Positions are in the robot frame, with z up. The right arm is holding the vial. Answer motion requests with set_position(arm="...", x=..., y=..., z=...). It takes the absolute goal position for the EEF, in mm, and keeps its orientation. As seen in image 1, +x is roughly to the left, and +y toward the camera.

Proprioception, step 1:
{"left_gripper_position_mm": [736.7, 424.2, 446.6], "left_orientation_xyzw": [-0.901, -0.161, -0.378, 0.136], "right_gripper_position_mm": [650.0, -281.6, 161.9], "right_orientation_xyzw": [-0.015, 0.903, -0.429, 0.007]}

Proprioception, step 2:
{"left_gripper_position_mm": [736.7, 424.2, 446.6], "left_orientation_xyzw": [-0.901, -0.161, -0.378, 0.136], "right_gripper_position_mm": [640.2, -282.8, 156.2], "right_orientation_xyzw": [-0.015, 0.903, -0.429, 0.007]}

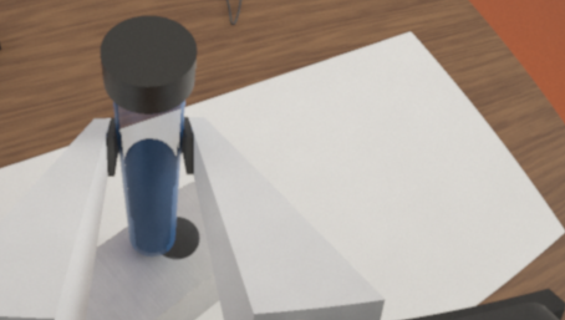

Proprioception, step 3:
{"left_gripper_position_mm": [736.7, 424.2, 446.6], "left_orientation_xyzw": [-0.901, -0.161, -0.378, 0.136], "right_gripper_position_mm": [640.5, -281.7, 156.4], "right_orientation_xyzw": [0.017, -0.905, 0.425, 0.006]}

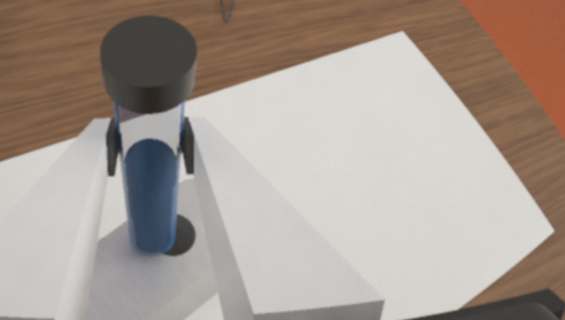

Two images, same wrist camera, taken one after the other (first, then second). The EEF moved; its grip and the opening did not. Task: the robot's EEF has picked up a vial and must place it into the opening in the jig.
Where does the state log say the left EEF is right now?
[736.7, 424.2, 446.6]
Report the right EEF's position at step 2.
[640.2, -282.8, 156.2]
